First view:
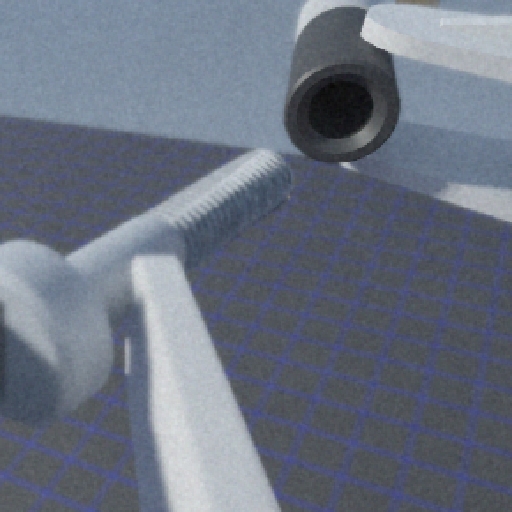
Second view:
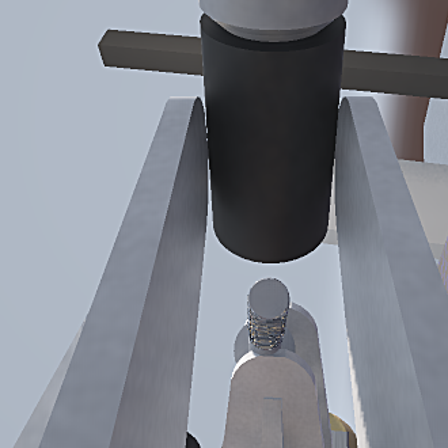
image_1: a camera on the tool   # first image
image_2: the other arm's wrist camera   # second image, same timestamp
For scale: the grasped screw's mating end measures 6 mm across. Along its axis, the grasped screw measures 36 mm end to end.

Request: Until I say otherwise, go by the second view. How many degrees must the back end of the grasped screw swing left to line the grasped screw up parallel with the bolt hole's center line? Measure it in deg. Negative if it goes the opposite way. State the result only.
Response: -1
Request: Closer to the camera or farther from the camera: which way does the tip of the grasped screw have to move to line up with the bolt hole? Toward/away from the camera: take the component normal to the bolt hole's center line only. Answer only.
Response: closer
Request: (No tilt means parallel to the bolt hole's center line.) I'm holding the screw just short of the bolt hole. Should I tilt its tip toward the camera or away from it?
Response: Away from the camera.
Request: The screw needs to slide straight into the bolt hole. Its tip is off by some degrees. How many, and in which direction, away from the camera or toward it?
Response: 23 degrees, toward the camera.
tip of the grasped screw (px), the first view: (264, 179)
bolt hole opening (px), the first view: (340, 114)
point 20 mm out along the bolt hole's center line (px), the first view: (340, 194)
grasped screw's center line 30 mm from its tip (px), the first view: (59, 311)
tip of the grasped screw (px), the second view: (268, 298)
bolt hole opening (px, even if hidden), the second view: (270, 222)
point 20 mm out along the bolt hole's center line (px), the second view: (269, 338)
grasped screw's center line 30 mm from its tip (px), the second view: (264, 347)
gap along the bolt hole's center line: 21 mm
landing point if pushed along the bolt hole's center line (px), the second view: (270, 181)
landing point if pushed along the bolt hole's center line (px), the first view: (279, 101)
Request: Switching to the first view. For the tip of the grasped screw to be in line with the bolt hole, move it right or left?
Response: right
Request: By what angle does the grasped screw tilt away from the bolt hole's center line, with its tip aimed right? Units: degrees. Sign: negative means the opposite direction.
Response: 22
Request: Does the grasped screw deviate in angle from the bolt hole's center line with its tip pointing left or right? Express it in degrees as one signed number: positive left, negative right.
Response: -22
